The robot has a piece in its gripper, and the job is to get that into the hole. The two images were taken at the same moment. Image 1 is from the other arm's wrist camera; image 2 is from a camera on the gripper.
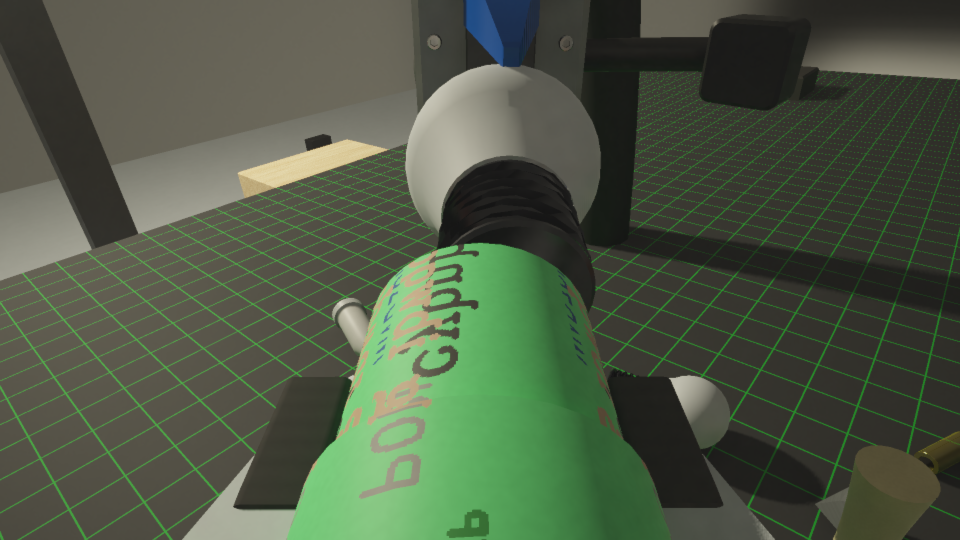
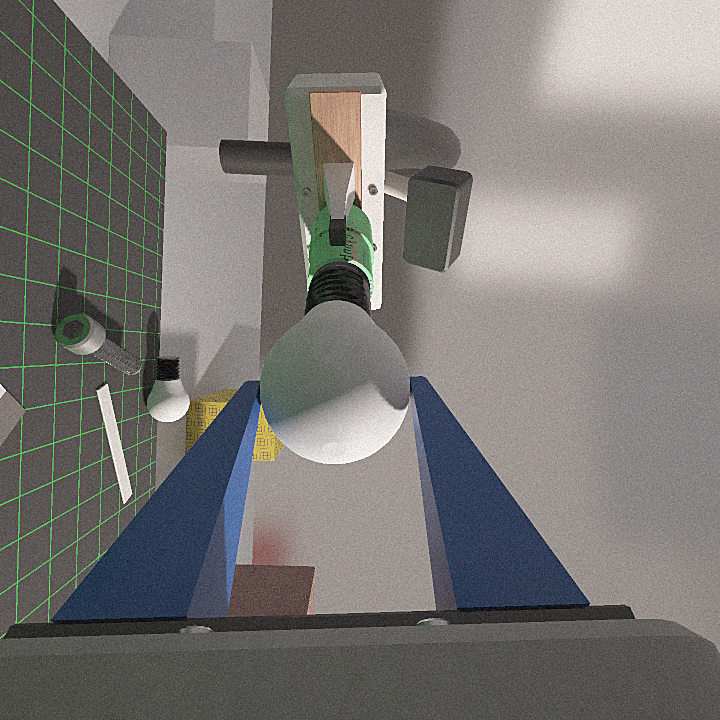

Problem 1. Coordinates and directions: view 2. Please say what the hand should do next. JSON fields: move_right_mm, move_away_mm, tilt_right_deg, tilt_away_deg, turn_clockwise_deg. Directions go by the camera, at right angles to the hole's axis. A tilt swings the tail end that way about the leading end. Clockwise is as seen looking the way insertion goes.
{"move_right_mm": 0.5, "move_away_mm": 5.3, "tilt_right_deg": 0, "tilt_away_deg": 0, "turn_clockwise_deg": 0}
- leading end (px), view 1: (514, 295)
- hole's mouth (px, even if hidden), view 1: (480, 338)
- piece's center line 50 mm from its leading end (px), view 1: (503, 174)
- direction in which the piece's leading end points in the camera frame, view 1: [0.01, 0.53, -0.85]
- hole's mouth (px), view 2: (340, 287)
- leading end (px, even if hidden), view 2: (339, 291)
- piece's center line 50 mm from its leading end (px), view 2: (336, 376)
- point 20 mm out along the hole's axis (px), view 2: (339, 314)
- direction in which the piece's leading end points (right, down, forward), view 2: [-0.02, -0.67, 0.74]
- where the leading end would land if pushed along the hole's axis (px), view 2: (339, 277)
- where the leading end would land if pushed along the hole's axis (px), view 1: (519, 339)
